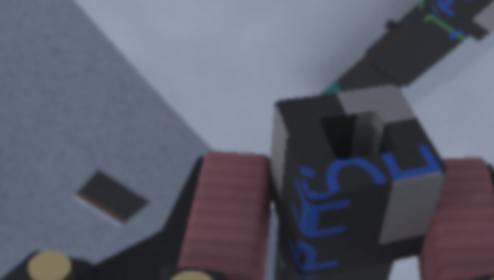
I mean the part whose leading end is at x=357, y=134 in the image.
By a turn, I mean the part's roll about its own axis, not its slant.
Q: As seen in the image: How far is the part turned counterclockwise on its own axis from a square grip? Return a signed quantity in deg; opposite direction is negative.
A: 18
